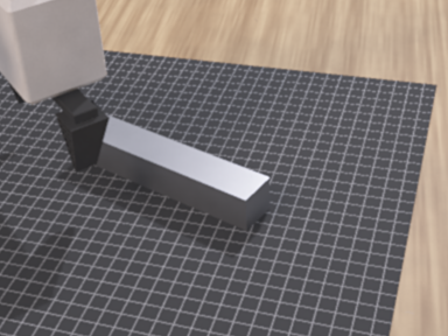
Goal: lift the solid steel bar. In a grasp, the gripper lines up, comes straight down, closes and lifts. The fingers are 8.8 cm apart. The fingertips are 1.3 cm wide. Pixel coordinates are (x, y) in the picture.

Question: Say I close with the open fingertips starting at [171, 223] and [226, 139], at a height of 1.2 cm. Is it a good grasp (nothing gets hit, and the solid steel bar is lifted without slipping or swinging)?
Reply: No.
